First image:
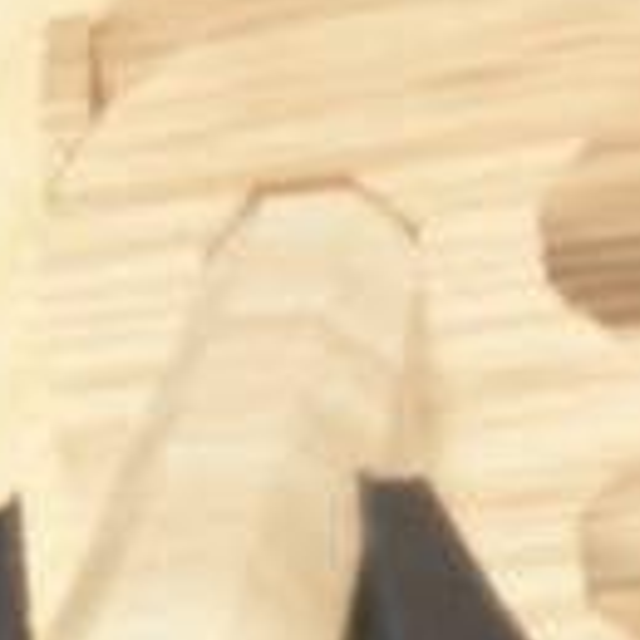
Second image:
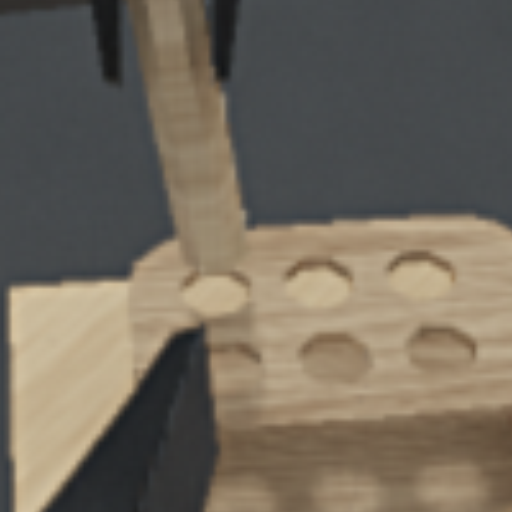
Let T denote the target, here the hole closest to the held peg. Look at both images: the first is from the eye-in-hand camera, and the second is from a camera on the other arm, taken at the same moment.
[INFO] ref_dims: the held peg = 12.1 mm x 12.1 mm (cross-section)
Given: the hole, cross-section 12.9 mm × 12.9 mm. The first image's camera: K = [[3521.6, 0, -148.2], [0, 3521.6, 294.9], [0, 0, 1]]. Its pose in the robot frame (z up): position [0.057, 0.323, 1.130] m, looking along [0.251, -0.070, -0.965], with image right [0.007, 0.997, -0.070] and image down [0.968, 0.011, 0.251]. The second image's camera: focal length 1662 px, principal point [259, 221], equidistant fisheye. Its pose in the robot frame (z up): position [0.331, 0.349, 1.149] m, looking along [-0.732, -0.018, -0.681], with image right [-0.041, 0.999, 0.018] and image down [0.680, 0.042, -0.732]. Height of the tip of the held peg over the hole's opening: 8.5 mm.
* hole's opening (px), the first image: [314, 281]
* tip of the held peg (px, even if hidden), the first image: [320, 295]
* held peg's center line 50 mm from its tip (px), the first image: [226, 596]
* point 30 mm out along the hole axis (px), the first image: [347, 425]
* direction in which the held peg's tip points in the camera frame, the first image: [0.21, -0.27, 0.94]
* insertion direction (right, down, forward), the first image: [0.07, -0.25, 0.97]
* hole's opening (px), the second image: [216, 289]
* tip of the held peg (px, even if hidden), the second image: [215, 252]
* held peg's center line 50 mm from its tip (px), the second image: [174, 41]
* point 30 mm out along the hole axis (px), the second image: [216, 170]
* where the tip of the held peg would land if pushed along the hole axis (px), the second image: [215, 284]
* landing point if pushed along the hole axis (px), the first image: [312, 259]
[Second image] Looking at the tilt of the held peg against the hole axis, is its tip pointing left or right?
right
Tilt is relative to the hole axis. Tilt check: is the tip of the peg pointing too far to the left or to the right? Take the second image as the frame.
right
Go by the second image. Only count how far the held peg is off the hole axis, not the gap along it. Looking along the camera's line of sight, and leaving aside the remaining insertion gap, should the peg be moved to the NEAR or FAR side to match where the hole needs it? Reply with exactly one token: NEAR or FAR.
NEAR
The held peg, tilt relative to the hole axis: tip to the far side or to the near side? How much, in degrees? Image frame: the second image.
far side, 1 degree
